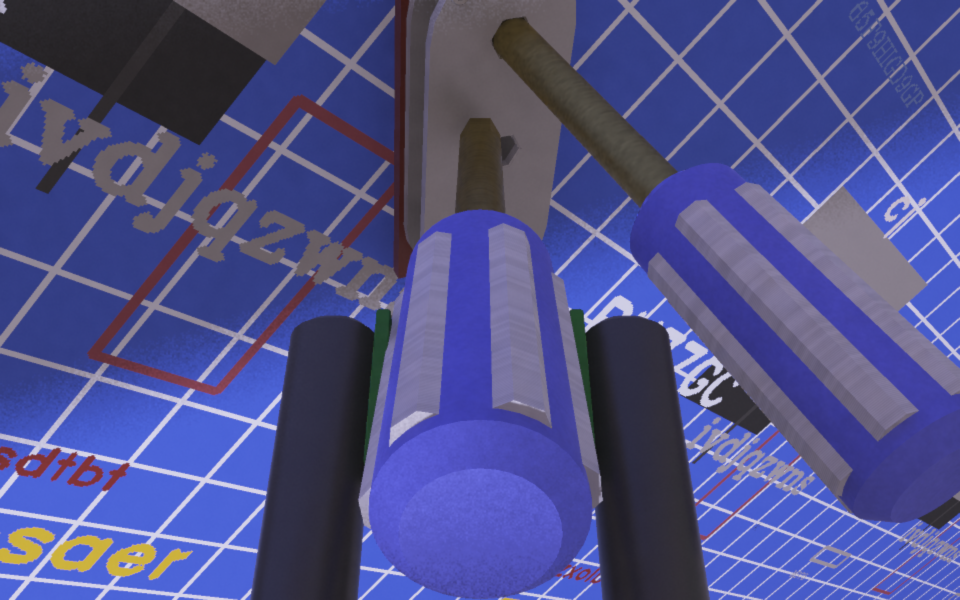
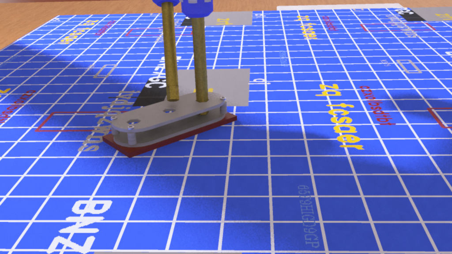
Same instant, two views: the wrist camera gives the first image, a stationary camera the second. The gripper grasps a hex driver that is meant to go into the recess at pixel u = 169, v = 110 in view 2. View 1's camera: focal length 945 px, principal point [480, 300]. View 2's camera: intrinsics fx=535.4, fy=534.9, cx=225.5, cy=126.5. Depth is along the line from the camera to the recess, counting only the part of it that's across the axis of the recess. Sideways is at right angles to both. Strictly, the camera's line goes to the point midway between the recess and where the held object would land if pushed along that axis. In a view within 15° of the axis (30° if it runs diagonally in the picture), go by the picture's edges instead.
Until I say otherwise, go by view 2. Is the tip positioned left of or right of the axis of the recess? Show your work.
Tip at [173, 100], recess at [169, 110]
Gap along the axis ≈ 2.8 mm
Pushed straight in, it lands at [173, 104]
Its miss has a component of 4.5 px right
Scale that way ≈ 1.48 px/mm
Offset = 4.5 / 1.48 = 3.0 mm
Final answer: Right
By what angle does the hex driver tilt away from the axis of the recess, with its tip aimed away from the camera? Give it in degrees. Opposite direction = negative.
-31
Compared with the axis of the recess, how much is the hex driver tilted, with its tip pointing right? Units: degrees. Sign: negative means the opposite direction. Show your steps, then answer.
Tip at [173, 100]
50 mm back along its center line: [168, 30]
If it were straight, that would be at [167, 28]
The difference has a component of 1.3 px right
At about 1.49 px/mm, that's 1.3 / 1.49 = 0.9 mm
Its rear end leans asin(0.9 / 50) = 1° that way, so its tip points left
Final answer: -1
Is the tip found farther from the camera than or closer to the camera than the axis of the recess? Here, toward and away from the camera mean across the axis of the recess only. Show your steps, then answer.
View 2: tip at [173, 100], recess at [169, 110]
View 1: tip at [480, 134], recess at [501, 153]
Let g be the gap along the axis, d the offset away from view 2's camera, and s the offset to the right in view 2
s ≈ 3.1 mm
In view 2 it looks 6.3 mm out along the axis: 0.93 g + 0.36 d = 6.3
In view 1 it looks -5.9 mm out along the axis: 0.69 g - 0.67 d - 0.27 s = -5.9
Solving: g = 2.8 mm, d = 10.4 mm
Final answer: Farther
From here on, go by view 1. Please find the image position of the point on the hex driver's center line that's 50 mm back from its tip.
[480, 220]
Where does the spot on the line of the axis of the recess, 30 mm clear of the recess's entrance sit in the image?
[566, 233]
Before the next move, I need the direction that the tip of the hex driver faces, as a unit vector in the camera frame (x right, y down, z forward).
[0.00, -0.44, 0.90]
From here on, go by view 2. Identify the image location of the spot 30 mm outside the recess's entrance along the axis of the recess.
[165, 67]
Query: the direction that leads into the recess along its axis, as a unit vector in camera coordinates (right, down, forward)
[0.03, 0.92, 0.39]
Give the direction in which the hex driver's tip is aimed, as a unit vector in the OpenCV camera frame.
[0.07, 0.99, -0.13]
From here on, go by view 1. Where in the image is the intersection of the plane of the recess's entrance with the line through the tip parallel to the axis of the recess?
[474, 127]
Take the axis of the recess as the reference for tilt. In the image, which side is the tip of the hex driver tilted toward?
Right
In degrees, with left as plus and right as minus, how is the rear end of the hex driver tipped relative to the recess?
+10°
